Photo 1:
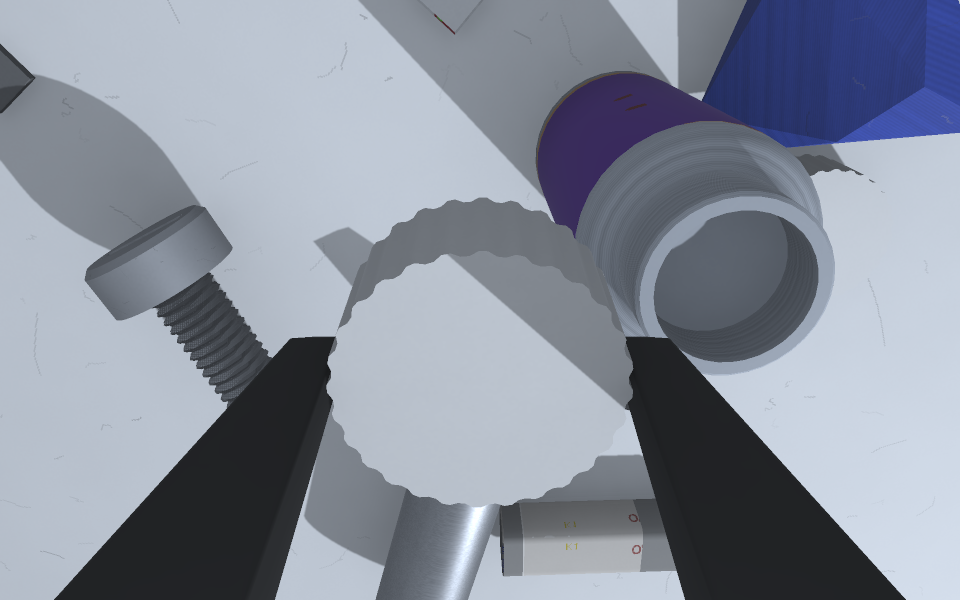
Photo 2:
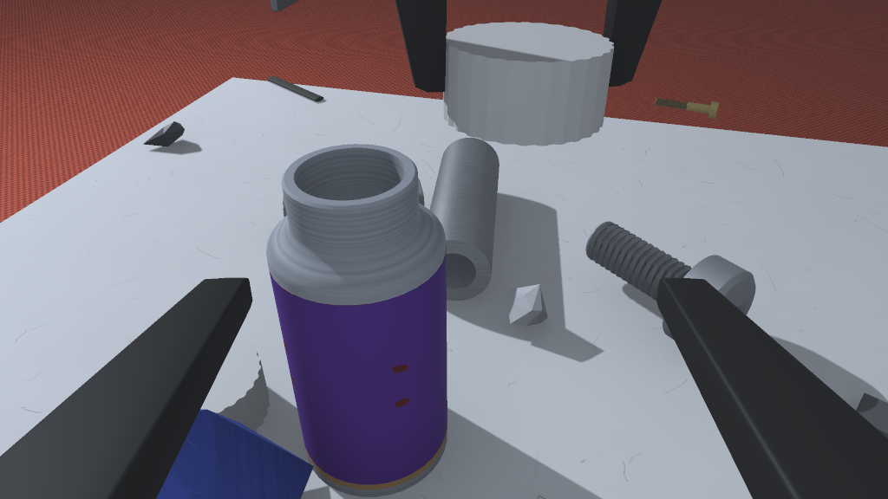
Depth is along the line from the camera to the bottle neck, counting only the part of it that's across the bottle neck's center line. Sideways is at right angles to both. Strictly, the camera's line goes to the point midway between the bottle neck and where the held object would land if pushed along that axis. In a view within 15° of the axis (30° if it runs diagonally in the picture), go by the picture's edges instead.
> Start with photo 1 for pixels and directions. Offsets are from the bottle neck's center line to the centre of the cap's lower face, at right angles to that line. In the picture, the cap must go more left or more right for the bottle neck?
More right
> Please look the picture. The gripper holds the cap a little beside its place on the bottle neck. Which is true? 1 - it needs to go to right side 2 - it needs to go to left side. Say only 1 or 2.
1
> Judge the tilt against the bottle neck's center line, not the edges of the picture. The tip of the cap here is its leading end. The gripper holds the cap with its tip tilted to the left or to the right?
The tip is tilted to the right.
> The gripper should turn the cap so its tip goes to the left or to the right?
So the tip goes to the left.
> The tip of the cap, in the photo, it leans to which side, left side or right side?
right
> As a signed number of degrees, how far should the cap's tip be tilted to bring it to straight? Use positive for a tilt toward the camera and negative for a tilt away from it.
-2°
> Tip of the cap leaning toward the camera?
Yes
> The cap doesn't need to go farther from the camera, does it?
Yes, it does.
